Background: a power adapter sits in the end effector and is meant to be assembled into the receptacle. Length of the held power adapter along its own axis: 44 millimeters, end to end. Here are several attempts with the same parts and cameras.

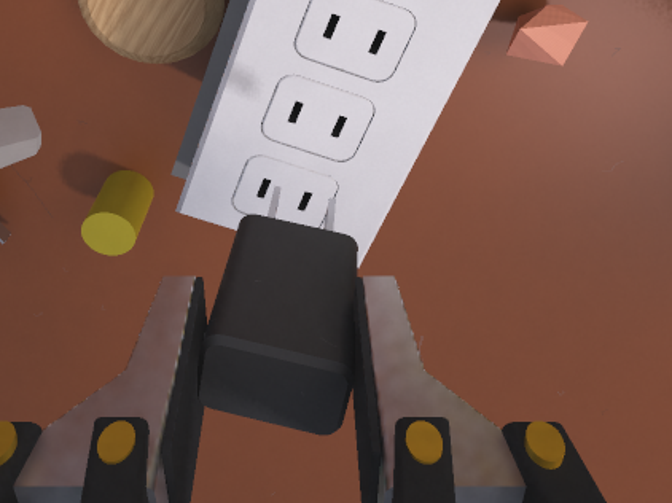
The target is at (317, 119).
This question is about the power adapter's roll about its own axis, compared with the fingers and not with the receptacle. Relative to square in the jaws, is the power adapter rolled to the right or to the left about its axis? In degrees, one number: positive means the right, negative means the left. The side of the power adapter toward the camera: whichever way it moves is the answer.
10
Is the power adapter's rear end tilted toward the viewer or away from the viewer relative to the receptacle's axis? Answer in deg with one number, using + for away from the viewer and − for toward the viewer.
-3
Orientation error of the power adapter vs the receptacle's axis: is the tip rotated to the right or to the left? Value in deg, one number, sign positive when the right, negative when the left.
4
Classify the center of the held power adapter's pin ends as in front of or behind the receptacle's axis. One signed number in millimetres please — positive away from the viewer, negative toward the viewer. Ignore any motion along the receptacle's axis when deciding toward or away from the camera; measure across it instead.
3

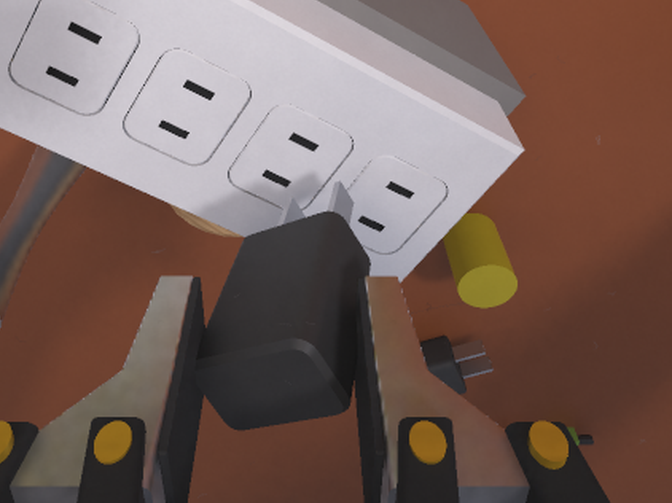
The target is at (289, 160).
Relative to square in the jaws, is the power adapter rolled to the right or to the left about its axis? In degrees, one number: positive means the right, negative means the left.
-31
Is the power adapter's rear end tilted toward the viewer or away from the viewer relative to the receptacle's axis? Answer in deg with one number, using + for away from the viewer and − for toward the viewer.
-3
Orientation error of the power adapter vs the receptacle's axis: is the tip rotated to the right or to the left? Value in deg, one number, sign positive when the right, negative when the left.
13
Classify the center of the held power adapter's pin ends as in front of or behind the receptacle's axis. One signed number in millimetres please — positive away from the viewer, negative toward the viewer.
4

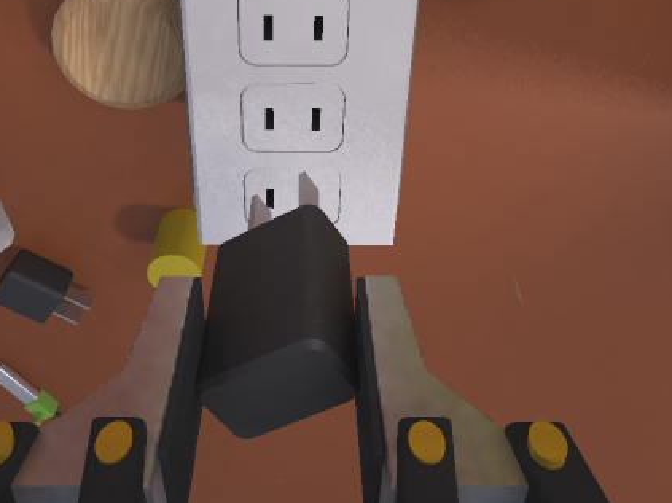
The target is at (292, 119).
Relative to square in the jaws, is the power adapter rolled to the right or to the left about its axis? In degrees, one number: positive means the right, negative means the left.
-31
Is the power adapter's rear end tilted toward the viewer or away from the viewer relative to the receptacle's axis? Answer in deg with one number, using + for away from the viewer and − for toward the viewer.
0
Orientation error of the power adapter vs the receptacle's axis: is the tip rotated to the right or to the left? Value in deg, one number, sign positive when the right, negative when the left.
1
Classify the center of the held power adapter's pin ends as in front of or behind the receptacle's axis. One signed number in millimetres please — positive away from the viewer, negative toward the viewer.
0

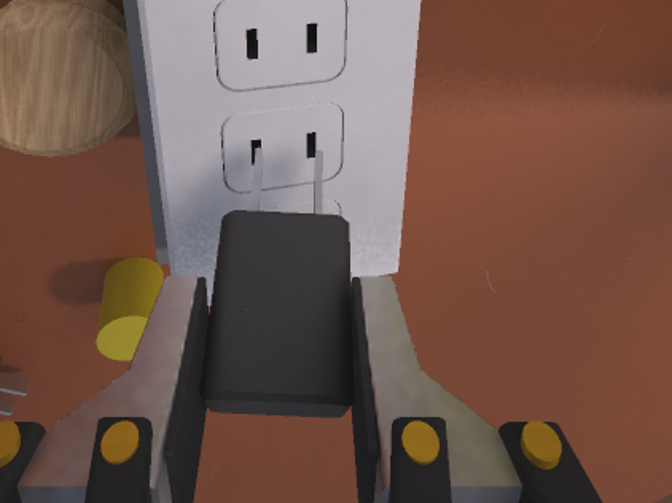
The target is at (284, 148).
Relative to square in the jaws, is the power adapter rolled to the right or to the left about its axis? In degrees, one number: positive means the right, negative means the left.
2
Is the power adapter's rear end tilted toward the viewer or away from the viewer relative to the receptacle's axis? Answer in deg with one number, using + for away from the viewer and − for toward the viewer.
21
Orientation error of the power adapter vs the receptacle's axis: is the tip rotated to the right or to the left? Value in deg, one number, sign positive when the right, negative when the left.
17
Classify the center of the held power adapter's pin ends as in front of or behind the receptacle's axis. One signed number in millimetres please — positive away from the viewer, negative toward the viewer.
-3

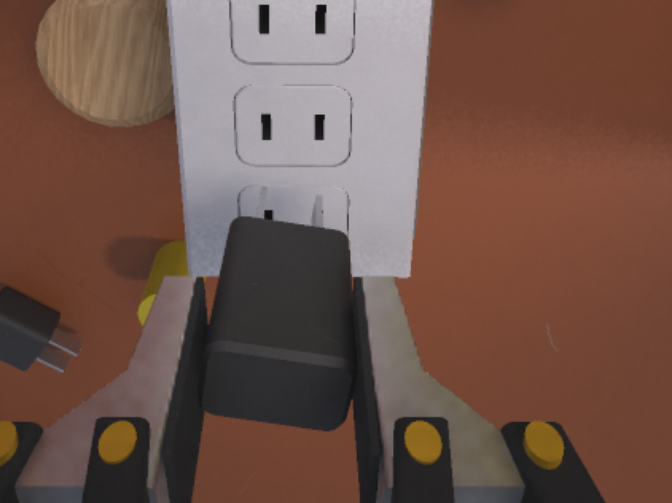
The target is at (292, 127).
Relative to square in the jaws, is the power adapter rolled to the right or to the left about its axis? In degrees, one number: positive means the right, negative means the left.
9
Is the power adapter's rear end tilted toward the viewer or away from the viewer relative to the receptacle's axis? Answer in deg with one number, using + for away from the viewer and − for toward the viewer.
0
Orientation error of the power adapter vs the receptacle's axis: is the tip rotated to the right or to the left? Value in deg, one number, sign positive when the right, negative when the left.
1
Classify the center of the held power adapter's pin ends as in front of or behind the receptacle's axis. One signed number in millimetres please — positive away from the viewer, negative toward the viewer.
13

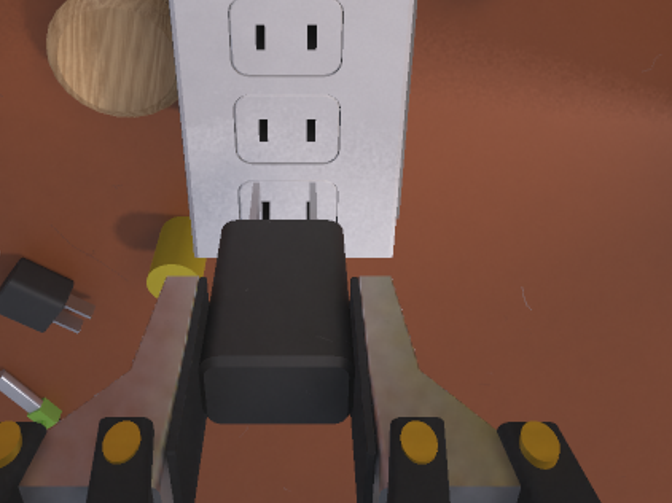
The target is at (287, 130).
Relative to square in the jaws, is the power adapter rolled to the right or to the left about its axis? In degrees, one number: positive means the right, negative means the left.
0
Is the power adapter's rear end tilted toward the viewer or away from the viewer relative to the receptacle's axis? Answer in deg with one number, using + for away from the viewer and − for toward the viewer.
0
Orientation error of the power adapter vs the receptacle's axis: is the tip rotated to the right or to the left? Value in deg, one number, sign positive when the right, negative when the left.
0
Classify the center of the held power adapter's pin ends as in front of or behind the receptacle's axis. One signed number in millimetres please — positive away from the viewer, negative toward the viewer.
0

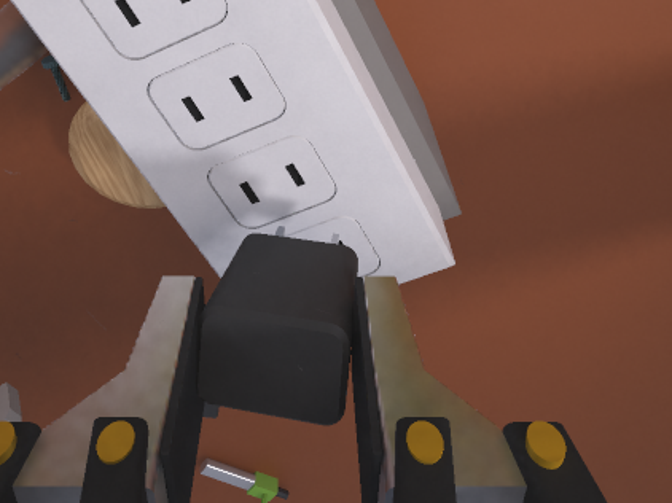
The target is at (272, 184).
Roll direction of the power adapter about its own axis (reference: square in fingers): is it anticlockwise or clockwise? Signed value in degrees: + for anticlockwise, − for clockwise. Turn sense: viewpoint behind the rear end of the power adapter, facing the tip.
-4
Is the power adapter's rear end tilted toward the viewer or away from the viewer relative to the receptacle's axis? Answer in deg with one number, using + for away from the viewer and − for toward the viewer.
-23
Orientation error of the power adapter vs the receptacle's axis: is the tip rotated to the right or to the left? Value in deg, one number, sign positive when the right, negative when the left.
9
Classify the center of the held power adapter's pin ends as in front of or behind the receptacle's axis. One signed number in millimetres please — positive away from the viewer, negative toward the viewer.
6

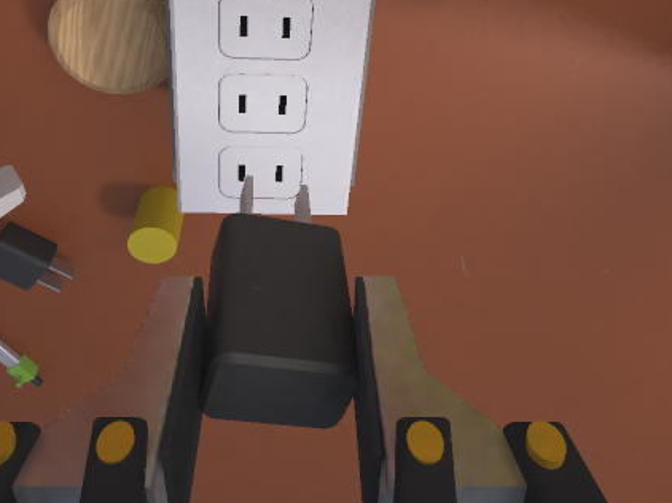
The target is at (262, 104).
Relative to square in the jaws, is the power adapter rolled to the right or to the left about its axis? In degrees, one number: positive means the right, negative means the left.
16
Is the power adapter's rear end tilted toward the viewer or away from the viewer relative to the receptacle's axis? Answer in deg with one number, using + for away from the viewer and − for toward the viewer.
1
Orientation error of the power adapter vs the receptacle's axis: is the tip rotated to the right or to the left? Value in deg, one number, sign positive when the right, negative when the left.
-2
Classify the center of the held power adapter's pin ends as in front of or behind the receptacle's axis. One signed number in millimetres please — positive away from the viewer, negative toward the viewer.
-13
